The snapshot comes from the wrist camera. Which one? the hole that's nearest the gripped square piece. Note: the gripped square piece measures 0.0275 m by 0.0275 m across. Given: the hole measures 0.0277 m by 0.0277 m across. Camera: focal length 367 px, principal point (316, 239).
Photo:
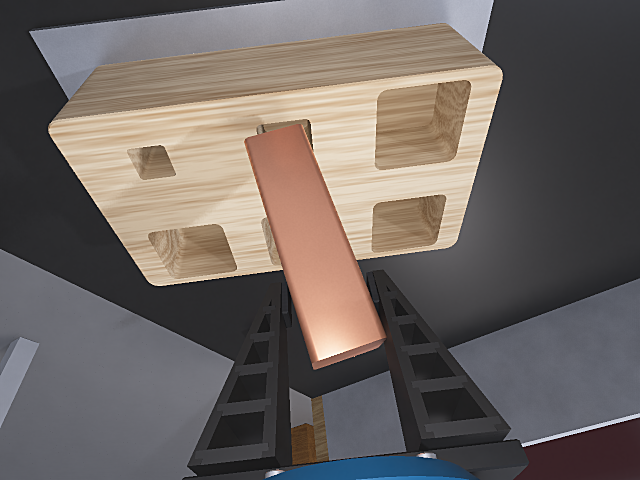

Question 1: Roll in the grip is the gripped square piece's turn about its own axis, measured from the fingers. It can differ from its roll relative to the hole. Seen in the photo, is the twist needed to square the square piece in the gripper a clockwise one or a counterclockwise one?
It's a counterclockwise twist.
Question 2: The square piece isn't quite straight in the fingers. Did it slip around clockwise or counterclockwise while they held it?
It slipped around clockwise, 3 degrees.
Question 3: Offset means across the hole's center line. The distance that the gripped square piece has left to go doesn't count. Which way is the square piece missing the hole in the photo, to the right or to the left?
It's missing it to the left.
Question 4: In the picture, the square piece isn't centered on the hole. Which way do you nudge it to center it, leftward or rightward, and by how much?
Rightward, 5.0 mm
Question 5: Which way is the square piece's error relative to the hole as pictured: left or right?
Left
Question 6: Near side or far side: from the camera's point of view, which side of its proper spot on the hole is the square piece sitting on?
Near side
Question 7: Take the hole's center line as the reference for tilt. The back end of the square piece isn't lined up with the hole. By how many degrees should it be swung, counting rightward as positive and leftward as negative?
-13°
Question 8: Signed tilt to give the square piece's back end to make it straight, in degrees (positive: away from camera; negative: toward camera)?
-19°
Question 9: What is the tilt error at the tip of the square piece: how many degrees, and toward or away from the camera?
19° toward the camera
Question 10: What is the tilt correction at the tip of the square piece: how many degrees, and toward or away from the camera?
19° away from the camera
